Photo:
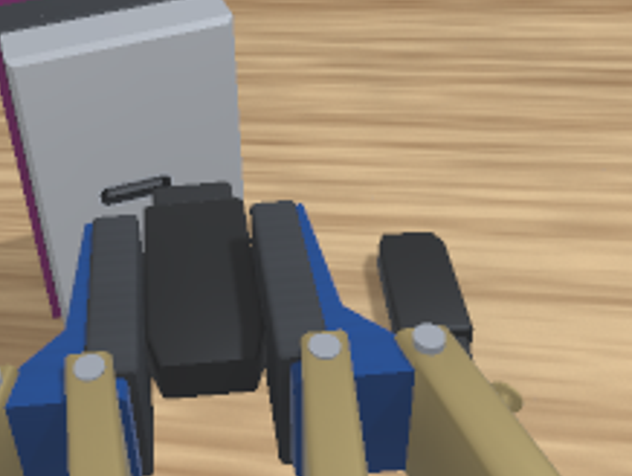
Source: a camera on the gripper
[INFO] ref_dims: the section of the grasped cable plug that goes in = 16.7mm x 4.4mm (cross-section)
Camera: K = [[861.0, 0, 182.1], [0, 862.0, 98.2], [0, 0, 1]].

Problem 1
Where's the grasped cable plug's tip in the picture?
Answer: [192, 192]

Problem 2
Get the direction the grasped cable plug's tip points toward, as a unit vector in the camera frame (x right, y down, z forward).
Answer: [-0.05, -0.53, 0.85]

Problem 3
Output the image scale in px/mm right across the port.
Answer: 4.2

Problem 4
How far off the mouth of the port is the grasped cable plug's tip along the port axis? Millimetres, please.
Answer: 23.6 mm

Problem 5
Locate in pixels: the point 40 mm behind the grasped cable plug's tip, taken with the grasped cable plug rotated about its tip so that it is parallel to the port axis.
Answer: [254, 328]

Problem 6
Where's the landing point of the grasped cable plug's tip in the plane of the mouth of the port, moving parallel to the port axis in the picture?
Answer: [164, 132]

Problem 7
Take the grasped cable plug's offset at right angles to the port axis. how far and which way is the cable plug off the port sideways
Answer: 11.4 mm right

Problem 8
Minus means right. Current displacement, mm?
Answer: -11.4 mm

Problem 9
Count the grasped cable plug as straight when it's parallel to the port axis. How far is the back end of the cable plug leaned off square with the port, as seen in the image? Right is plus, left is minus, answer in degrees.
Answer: -12°

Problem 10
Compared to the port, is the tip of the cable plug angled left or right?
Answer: Right.

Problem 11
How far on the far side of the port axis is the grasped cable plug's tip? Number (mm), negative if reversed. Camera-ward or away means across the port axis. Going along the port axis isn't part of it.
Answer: -12.7

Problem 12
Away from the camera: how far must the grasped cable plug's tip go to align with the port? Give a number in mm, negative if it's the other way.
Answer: 12.7
